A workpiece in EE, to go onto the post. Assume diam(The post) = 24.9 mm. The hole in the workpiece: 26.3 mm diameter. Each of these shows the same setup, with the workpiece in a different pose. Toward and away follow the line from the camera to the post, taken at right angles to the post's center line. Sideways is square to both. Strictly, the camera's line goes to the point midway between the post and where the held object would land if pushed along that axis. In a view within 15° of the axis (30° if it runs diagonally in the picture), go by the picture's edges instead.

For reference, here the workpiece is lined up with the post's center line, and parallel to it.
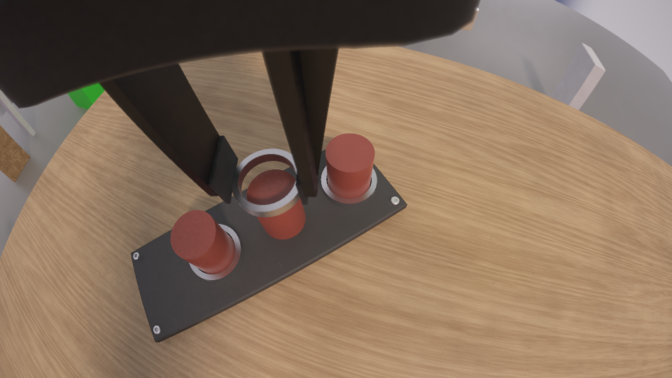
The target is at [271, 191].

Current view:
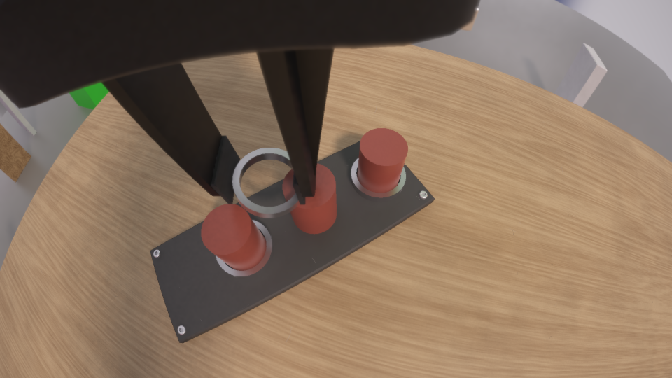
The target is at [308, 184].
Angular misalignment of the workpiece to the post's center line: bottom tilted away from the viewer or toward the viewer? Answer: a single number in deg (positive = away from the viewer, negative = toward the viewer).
8
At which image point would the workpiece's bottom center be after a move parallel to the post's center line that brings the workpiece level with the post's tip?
[271, 190]
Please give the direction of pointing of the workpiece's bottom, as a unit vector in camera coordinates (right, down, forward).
[-0.21, 0.44, 0.87]

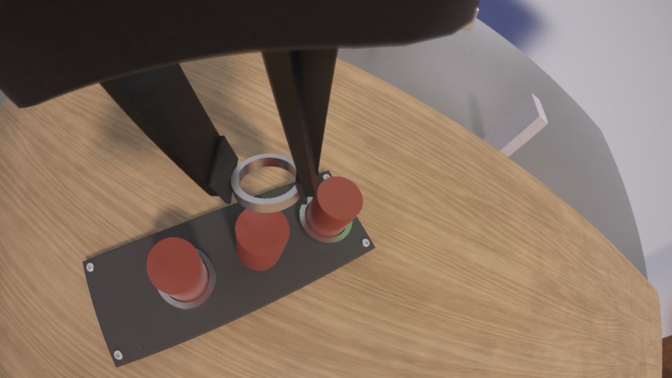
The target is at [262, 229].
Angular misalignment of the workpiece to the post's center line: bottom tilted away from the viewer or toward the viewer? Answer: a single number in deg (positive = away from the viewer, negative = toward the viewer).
-15
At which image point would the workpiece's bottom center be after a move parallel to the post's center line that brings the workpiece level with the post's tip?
[266, 194]
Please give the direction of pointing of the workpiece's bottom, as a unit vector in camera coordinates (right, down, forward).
[-0.12, 0.71, 0.69]

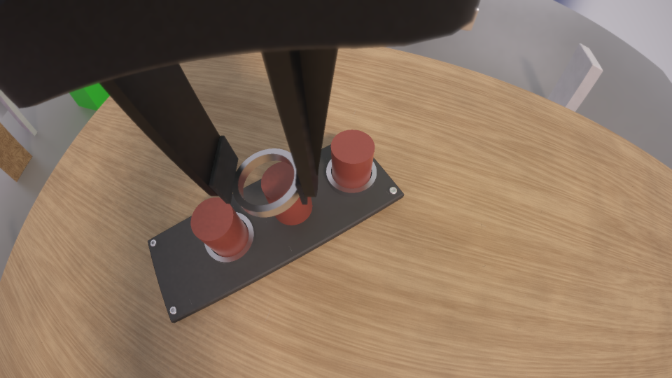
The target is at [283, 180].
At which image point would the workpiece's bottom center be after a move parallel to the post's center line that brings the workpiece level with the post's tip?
[277, 203]
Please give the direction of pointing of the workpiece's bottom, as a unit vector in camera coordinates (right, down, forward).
[0.12, 0.50, 0.86]
